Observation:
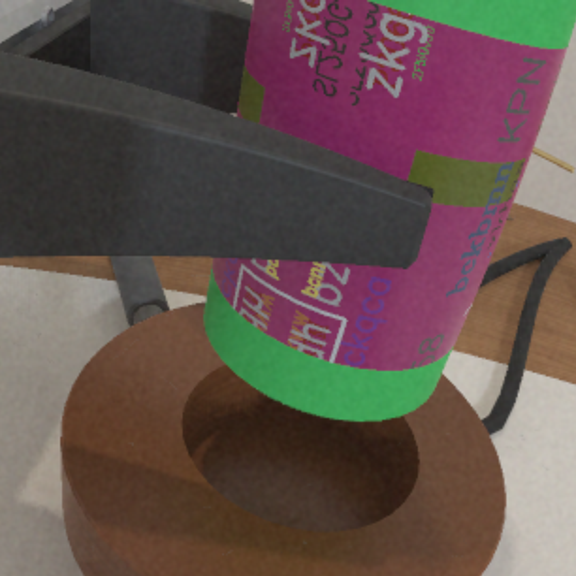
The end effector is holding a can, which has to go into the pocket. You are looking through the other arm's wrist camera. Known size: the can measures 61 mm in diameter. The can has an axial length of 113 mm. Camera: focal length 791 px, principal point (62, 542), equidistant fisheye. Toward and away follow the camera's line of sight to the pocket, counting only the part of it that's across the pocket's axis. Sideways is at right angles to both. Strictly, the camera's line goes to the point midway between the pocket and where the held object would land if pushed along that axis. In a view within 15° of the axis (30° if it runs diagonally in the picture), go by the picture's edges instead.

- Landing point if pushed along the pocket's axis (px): (303, 412)
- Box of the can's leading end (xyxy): [210, 276, 428, 420]
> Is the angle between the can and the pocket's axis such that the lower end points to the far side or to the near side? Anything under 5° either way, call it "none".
none
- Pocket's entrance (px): (303, 433)
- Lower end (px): (321, 341)
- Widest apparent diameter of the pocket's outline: 243 px
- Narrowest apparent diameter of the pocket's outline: 167 px
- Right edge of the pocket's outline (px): (418, 470)
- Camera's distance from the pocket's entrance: 21.2 cm
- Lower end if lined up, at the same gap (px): (323, 362)
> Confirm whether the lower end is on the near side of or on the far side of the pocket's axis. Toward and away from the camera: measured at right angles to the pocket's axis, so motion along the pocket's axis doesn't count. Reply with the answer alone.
Far side
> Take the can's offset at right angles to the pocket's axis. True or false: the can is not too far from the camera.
False
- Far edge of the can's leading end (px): (336, 285)
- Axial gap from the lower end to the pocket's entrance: 25 mm
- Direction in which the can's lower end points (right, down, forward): [-0.02, 0.60, 0.80]
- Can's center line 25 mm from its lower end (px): (346, 258)
